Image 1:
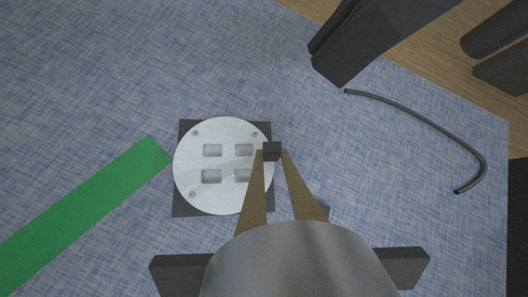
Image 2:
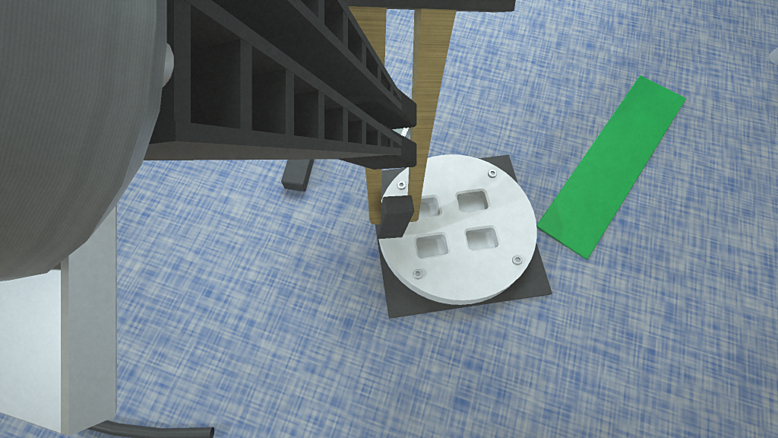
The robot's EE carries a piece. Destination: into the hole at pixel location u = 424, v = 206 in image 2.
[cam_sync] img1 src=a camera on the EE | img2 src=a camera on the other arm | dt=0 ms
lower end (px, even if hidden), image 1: [270, 156]
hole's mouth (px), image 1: [244, 175]
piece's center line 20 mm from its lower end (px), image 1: [271, 152]
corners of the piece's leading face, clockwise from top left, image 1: [263, 152], [277, 152], [277, 160], [263, 161]
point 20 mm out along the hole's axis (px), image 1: [245, 172]
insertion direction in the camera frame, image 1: [-0.16, 0.25, 0.95]
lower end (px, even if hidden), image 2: [388, 230]
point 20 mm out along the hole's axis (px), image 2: [427, 193]
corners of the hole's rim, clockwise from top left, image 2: [408, 199], [436, 195], [441, 214], [411, 218]
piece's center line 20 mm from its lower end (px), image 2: [393, 218]
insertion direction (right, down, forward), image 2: [0.00, 0.40, 0.92]
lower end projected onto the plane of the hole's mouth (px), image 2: [388, 236]
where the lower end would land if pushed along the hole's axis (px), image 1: [268, 158]
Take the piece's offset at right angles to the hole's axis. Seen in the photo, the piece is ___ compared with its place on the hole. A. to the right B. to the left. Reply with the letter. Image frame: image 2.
B
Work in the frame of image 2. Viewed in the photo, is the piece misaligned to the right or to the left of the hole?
Left
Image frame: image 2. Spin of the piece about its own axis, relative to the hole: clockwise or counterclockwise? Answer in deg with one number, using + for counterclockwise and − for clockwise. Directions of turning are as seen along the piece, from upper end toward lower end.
-0.8
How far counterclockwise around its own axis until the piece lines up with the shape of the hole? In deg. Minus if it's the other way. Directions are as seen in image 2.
0.8
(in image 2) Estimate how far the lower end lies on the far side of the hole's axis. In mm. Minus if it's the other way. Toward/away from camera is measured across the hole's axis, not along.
-25.9
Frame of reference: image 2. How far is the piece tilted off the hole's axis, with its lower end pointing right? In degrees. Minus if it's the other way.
-8.0
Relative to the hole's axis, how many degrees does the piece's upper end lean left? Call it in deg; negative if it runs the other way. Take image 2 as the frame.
-8.0
